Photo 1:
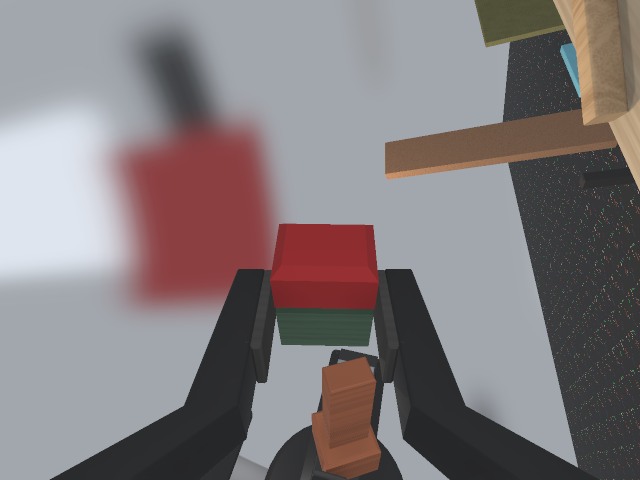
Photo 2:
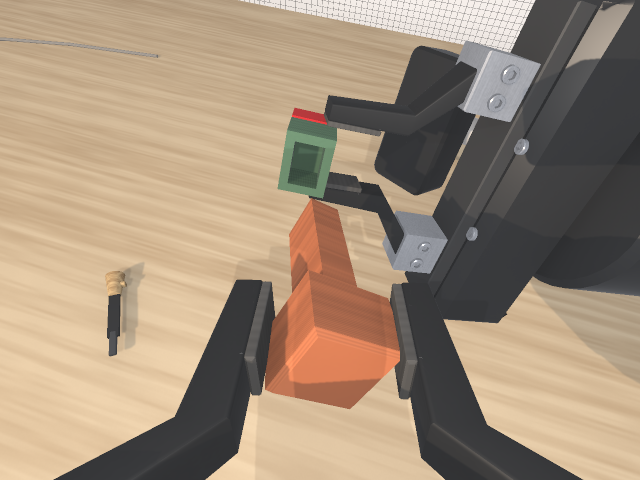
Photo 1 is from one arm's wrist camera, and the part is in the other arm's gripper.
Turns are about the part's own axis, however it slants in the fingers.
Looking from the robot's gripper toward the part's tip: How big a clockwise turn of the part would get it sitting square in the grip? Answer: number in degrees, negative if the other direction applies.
-30
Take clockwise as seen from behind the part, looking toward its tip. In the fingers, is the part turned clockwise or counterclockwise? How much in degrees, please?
clockwise, 30°
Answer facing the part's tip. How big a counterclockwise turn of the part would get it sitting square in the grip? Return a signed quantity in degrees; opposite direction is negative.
-30
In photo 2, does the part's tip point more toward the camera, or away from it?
away
